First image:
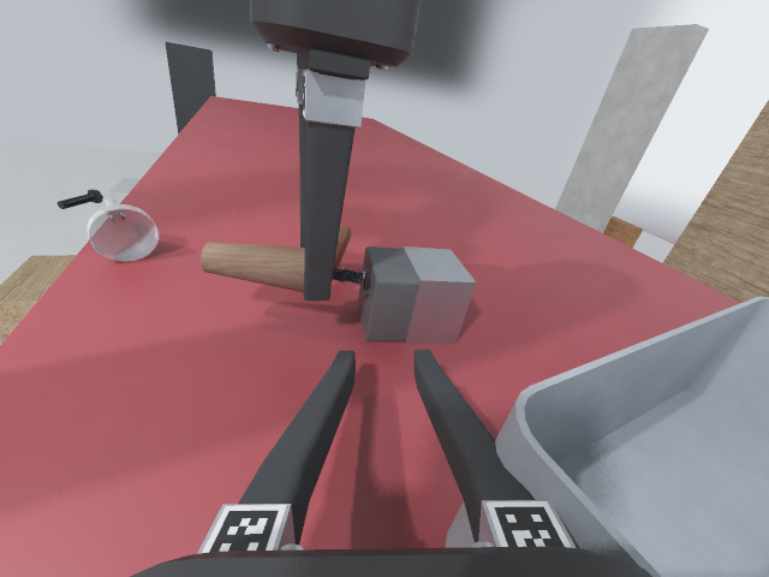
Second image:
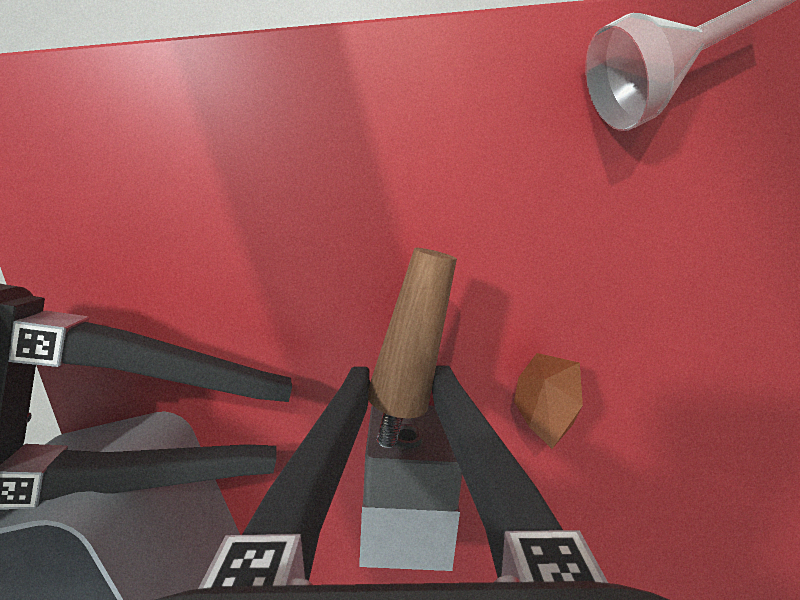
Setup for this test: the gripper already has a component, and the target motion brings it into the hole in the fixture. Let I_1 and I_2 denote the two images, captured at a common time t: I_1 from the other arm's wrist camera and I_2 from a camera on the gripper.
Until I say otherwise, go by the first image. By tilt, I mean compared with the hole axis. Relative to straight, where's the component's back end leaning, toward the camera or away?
It's leaning away from the camera.

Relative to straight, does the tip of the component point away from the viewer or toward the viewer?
toward

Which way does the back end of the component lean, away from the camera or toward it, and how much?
Away from the camera, 8 degrees.

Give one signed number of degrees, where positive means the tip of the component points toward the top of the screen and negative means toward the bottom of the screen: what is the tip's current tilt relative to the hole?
-5

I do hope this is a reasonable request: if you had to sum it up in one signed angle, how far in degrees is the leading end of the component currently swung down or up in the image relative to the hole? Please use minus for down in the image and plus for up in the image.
-5°

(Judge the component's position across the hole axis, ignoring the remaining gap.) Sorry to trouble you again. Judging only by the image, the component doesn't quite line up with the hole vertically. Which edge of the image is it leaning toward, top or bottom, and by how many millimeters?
Top, 5 mm

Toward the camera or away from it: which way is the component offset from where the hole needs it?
Toward
